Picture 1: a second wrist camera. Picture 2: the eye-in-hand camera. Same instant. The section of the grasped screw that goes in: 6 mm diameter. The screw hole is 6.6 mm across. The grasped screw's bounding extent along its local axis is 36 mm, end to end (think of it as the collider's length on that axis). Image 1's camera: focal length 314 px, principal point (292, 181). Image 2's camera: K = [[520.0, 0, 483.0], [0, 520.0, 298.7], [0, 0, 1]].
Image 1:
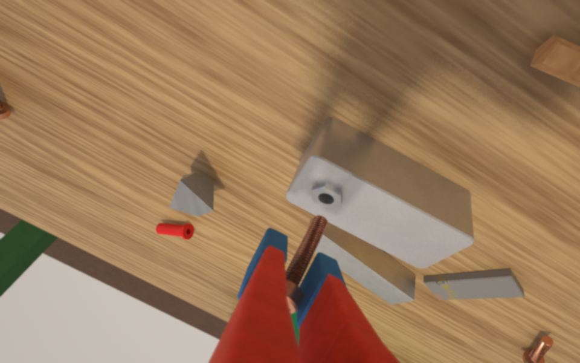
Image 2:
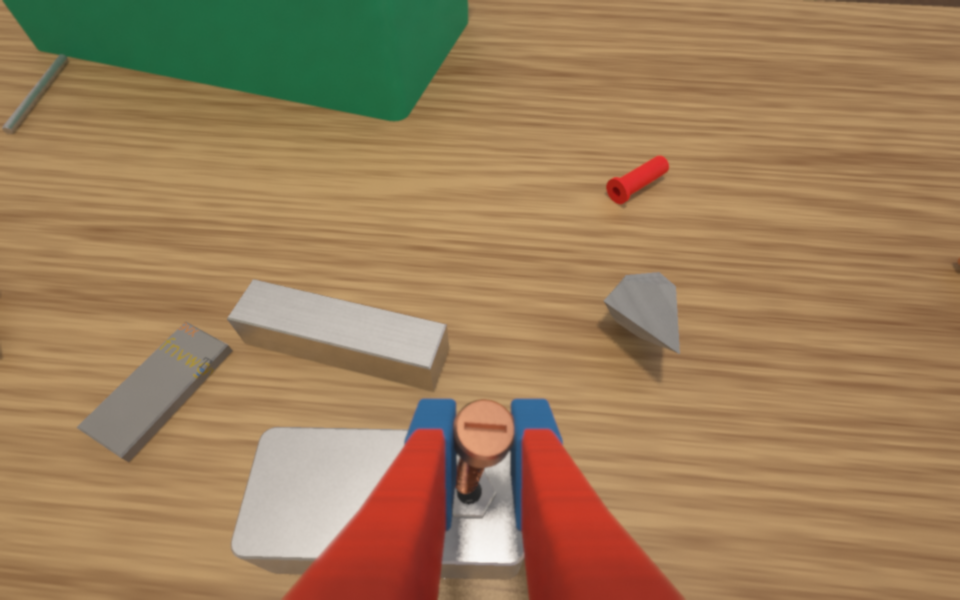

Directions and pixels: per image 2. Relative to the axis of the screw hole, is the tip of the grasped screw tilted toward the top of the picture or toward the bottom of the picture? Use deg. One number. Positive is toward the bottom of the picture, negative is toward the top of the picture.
-1
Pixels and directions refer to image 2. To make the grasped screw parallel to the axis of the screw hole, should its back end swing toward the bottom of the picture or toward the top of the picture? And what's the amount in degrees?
up, 1 deg
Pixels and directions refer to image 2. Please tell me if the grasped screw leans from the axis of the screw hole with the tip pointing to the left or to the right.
left
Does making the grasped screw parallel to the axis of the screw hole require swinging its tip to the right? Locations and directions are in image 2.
yes
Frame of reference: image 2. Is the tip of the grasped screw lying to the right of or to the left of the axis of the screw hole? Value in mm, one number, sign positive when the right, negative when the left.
-0.6
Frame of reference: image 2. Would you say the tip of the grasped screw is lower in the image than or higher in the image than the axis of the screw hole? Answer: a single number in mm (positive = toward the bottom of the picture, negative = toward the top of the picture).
0.7
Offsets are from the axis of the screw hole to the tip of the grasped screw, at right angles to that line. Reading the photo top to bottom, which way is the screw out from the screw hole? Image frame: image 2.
Toward the bottom
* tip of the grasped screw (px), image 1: (321, 220)
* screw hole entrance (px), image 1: (326, 198)
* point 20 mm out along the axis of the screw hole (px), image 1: (312, 239)
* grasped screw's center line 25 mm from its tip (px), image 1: (293, 274)
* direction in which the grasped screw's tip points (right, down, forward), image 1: [0.41, -0.62, 0.66]
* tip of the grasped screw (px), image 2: (465, 481)
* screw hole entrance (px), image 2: (469, 491)
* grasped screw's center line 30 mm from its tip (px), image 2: (481, 438)
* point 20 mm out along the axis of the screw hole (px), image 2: (467, 466)
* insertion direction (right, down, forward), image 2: [0.00, 0.58, 0.82]
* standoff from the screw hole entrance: 11.2 mm
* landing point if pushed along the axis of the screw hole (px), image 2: (466, 493)
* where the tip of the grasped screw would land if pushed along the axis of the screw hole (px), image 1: (328, 198)
